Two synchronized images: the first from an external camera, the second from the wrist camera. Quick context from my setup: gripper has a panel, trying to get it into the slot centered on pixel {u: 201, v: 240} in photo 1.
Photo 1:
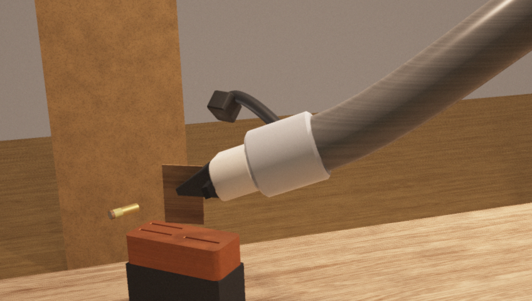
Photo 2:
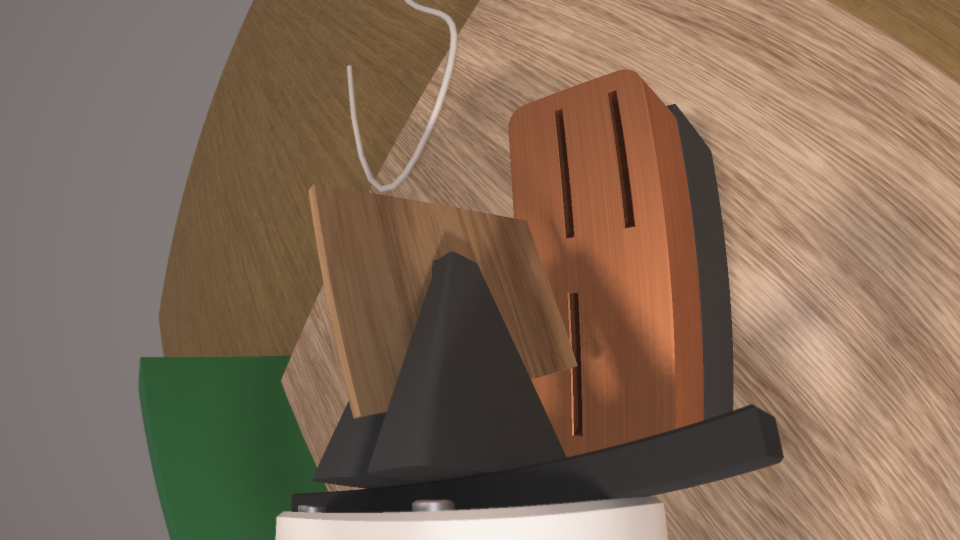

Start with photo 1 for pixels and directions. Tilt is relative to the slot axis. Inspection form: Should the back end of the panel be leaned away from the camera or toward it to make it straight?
The back end should be leaned 2° away from the camera.
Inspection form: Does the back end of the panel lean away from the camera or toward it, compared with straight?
The back end leans 2° toward the camera.
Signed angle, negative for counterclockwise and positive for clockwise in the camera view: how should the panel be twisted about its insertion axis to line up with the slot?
18°
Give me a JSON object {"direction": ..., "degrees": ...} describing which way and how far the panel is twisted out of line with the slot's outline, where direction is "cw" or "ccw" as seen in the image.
{"direction": "ccw", "degrees": 18}
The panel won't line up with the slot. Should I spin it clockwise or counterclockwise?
Spin it 18° clockwise.
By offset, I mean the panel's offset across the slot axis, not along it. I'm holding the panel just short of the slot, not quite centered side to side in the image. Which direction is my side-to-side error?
Leftward.
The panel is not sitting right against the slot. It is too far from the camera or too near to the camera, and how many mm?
Too far from the camera, by 13.1 mm.
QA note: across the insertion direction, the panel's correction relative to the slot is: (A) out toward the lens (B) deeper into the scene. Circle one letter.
A
